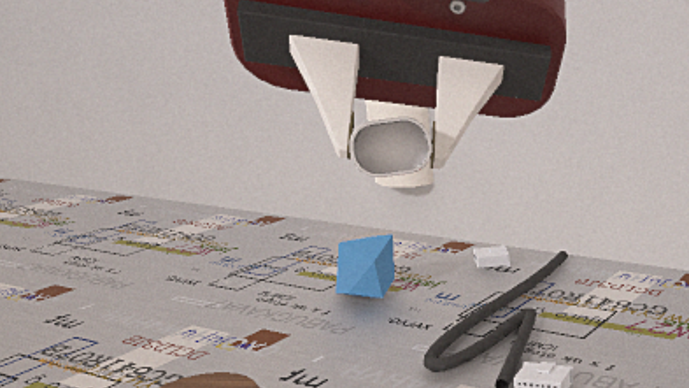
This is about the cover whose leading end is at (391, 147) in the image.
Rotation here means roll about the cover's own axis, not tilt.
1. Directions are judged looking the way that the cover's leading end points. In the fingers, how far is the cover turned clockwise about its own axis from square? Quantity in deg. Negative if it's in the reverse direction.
15
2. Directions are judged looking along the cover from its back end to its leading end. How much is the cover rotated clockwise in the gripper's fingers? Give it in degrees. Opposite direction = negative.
15
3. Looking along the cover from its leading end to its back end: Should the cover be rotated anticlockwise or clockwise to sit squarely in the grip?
clockwise
